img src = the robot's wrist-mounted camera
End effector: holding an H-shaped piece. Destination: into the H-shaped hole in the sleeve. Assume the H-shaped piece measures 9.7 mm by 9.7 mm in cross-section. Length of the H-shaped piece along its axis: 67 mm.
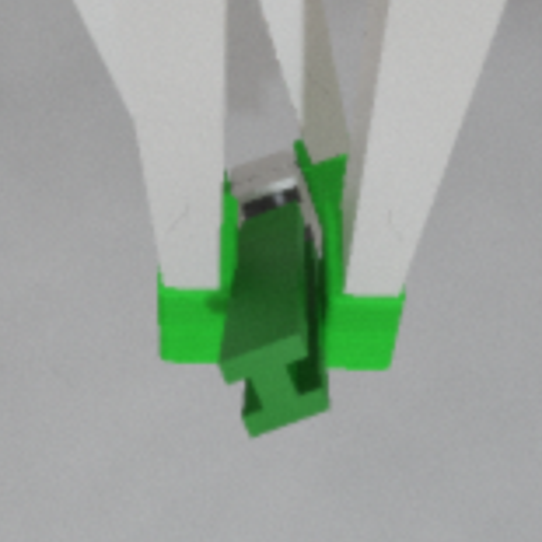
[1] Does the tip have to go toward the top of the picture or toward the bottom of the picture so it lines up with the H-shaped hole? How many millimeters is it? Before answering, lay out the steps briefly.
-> Tip at [280, 237], H-shaped hole at [277, 223]
Gap along the axis ≈ 6.0 mm
Pushed straight in, it lands at [279, 231]
Its miss has a component of 8.5 px toward the bottom of the picture
Scale that way ≈ 5.93 px/mm
Offset = 8.5 / 5.93 = 1.4 mm
So: 1.4 mm up
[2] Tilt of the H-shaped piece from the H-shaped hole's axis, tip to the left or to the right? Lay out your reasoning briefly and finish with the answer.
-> Tip at [280, 237]
50 mm back along its center line: [276, 337]
If it were straight, that would be at [293, 309]
The difference has a component of 16.7 px to the left
At about 8.04 px/mm, that's 16.7 / 8.04 = 2.1 mm
Its back end leans asin(2.1 / 50) = 2° that way, so its tip points to the right
So: Right
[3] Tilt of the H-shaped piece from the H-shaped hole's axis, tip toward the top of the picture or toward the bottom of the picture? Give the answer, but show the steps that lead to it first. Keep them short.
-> Tip at [280, 237]
50 mm back along its center line: [276, 337]
If it were straight, that would be at [293, 309]
The difference has a component of 27.8 px toward the bottom of the picture
At about 7.81 px/mm, that's 27.8 / 7.81 = 3.6 mm
Its back end leans asin(3.6 / 50) = 4° that way, so its tip points toward the top of the picture
So: Up
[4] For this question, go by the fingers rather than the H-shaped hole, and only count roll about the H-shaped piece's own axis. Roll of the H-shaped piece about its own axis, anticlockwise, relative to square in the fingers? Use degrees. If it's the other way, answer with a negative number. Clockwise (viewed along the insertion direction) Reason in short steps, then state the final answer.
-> Across its tip, its midline runs from [252, 248] to [308, 226]
Square in the fingers, that would run from [250, 236] to [310, 239]
So it's rolled about 25° anticlockwise
So: 25
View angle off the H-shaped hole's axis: 10°
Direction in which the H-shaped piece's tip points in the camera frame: [0.05, -0.36, 0.93]
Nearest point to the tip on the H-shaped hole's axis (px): [278, 229]
